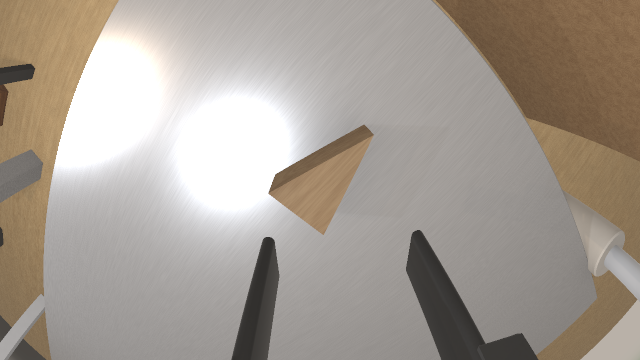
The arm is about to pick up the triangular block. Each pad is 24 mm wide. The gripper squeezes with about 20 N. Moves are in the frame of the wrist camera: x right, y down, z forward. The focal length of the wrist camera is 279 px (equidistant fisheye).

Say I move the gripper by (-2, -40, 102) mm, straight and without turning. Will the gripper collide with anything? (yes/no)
yes

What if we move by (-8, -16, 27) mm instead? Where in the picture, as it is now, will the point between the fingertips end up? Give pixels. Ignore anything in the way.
(324, 212)

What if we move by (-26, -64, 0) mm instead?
(285, 108)

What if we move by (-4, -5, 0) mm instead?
(335, 245)

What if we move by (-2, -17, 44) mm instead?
(334, 207)

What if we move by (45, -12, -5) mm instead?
(445, 227)

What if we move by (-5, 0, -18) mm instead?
(333, 269)

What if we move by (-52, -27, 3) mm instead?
(228, 194)

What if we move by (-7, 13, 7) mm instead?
(326, 278)
